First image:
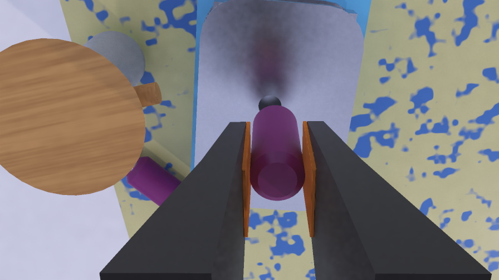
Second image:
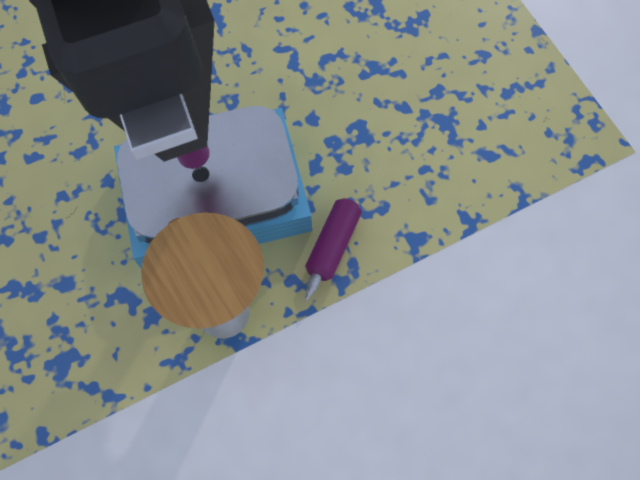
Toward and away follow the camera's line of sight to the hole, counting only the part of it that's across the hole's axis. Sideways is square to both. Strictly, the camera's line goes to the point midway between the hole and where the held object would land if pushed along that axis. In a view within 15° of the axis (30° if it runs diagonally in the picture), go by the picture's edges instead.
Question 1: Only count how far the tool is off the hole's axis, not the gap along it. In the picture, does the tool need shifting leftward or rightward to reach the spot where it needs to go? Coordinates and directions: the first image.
It needs shifting leftward.
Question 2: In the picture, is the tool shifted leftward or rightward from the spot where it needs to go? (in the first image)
It's shifted rightward.
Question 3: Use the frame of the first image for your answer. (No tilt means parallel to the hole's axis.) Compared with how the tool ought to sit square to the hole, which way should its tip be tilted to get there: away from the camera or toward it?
Toward it
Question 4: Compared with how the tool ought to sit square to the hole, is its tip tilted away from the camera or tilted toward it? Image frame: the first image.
Away from the camera
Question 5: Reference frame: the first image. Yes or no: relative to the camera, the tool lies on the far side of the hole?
Yes
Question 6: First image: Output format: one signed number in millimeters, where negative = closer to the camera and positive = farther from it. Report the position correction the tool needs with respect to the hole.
-0.6
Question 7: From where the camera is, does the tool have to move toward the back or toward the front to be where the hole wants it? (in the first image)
front
